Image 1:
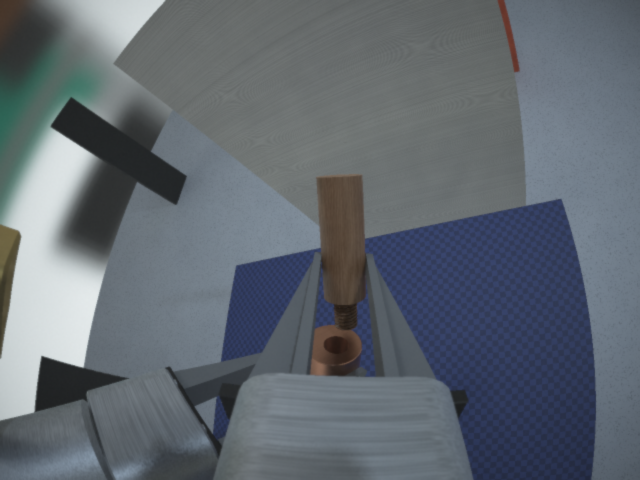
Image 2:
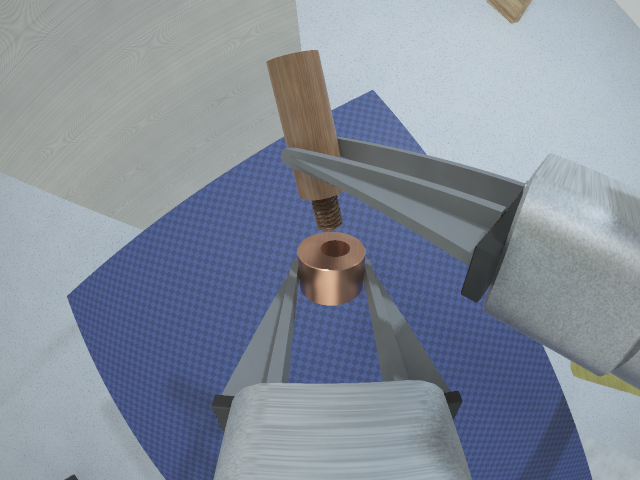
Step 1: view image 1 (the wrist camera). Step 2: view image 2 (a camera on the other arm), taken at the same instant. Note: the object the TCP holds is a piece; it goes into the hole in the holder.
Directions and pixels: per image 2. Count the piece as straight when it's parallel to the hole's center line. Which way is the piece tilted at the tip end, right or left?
Right
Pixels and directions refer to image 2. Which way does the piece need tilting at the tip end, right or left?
Left
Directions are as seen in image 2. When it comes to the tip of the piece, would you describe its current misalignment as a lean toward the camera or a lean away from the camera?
Toward
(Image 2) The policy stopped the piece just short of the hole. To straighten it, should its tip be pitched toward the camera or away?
Its tip should be pitched away from the camera.
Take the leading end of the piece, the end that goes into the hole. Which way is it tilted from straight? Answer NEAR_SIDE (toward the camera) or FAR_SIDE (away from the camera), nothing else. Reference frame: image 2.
NEAR_SIDE
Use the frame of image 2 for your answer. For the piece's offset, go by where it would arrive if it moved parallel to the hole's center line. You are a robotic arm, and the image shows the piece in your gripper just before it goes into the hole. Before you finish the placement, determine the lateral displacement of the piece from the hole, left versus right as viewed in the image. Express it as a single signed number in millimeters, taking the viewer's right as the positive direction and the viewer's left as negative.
-3.2 mm
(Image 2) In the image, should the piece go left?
No
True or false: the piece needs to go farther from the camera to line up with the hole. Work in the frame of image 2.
False
